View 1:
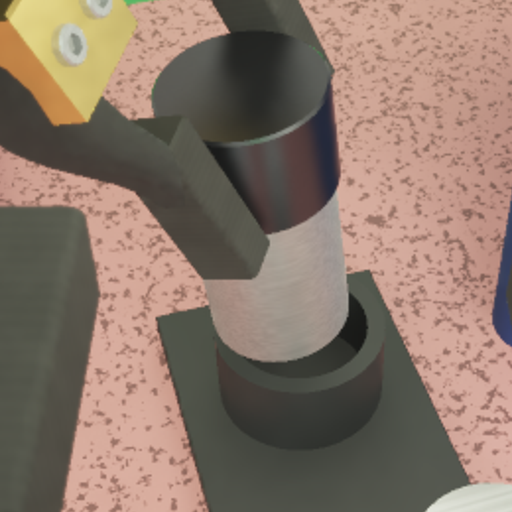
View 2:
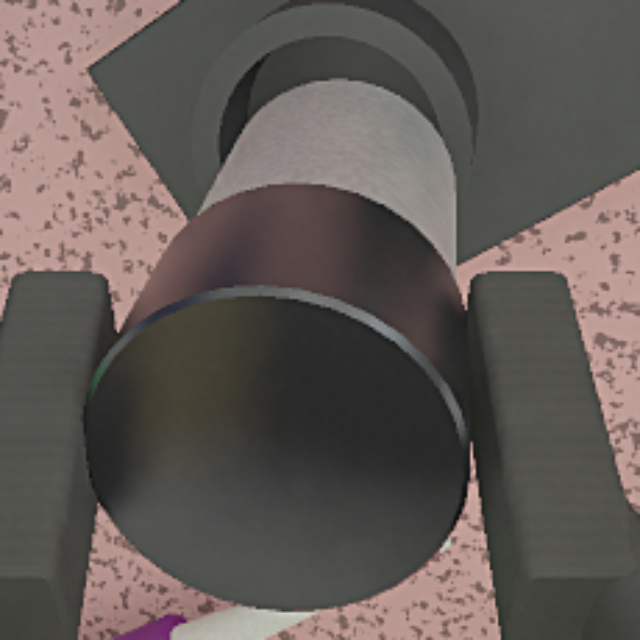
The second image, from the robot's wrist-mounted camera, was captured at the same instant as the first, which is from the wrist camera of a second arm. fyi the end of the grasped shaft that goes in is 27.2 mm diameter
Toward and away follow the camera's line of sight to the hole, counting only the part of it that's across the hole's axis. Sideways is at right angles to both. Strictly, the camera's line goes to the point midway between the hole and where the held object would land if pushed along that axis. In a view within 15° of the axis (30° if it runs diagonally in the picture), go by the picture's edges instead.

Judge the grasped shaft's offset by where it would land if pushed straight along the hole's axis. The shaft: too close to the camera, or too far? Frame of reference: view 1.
Too close
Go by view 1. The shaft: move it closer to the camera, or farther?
Farther
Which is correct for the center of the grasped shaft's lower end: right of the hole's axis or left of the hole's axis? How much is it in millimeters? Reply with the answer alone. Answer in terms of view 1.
left, 4 mm
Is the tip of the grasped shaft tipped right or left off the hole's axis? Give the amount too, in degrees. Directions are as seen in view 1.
right, 5 deg
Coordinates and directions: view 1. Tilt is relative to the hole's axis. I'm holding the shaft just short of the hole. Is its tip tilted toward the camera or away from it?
Away from the camera.
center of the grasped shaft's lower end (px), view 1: (280, 307)
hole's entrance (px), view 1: (299, 325)
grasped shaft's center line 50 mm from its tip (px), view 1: (245, 110)
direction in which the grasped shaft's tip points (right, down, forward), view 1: [0.10, 0.64, 0.76]
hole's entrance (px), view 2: (328, 153)
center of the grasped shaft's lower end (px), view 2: (339, 195)
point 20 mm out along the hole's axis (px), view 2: (298, 202)
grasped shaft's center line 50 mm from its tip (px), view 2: (281, 427)
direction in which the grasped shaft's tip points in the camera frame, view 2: [0.13, -0.51, 0.85]
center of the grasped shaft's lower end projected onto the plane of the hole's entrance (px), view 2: (348, 178)
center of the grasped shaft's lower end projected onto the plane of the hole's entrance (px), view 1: (281, 331)
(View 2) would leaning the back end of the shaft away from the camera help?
no
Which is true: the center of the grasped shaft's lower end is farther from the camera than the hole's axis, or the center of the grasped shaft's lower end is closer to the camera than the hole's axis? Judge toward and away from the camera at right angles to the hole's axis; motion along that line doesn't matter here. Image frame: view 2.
farther
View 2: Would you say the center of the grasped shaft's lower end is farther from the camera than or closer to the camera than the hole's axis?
farther
